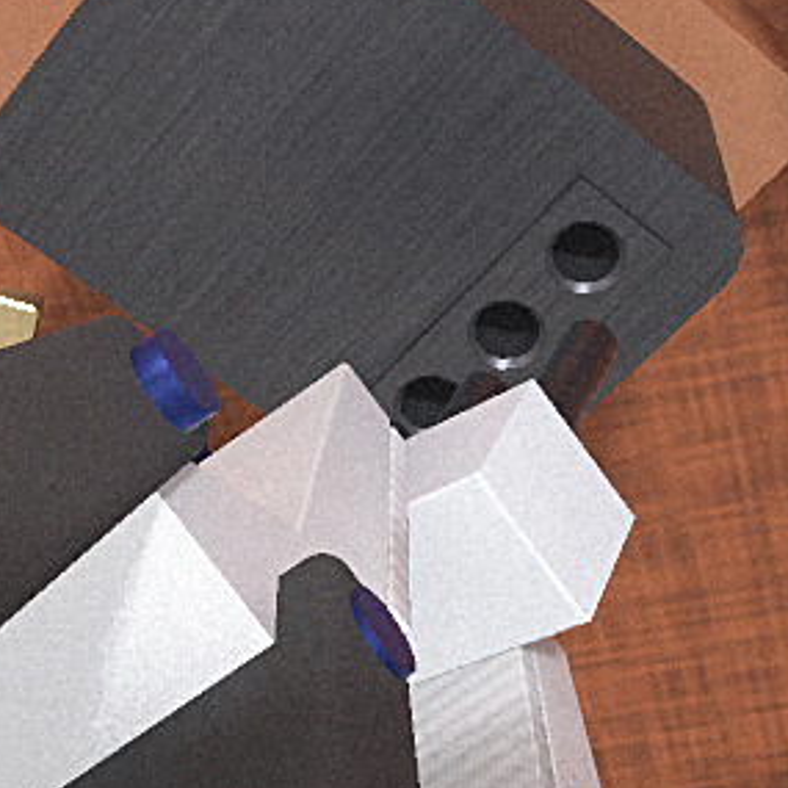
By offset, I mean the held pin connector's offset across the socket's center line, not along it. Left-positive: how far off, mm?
1.8 mm
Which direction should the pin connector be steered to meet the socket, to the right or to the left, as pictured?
It should be steered to the right.
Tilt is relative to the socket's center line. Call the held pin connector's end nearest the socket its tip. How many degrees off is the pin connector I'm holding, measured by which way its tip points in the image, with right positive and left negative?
18°
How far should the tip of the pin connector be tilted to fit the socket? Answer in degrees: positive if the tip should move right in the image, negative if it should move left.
-18°
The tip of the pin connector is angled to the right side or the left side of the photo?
It is angled to the right side.
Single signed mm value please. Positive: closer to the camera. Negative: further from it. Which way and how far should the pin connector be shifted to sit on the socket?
-5.9
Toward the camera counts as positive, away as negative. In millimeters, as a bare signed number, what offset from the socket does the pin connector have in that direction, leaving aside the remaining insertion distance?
5.9
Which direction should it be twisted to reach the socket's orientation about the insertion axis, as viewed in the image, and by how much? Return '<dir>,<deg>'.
counterclockwise,12
